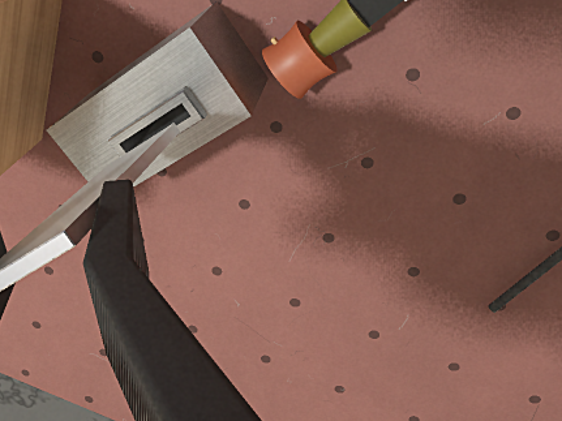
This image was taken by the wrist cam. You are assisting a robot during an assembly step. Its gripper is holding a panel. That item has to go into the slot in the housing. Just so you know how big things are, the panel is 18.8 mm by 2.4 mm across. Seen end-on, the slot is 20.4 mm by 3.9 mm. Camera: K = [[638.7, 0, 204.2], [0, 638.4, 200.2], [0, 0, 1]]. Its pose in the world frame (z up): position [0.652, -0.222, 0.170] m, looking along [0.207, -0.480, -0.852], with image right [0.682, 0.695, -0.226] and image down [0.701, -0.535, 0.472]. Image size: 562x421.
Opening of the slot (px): (154, 130)
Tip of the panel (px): (143, 148)
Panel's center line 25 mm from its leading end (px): (110, 179)
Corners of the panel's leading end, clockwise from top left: (107, 165), (174, 122), (180, 131), (113, 173)
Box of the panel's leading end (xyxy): [107, 122, 180, 173]
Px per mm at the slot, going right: 4.0
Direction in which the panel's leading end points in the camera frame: [0.15, -0.31, 0.94]
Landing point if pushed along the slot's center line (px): (159, 126)
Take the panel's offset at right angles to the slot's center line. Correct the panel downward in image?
Yes
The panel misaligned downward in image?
No
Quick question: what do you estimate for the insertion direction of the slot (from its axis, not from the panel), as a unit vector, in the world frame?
[0.00, 0.00, -1.00]
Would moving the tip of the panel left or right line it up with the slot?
Left
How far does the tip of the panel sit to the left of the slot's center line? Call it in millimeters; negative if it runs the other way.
-2
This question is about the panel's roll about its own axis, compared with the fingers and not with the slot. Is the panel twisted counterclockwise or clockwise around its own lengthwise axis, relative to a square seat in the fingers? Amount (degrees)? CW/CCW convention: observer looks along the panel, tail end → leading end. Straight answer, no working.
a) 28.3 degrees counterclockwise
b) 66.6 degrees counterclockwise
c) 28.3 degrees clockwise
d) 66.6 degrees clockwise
a
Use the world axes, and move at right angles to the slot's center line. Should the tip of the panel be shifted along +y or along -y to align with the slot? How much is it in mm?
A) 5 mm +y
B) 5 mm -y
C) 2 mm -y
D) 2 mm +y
C
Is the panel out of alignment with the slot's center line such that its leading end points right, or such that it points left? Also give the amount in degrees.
3.9 degrees left
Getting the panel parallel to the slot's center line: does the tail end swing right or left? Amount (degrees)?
3.9 degrees left
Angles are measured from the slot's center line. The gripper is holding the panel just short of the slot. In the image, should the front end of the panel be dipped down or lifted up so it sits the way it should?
up
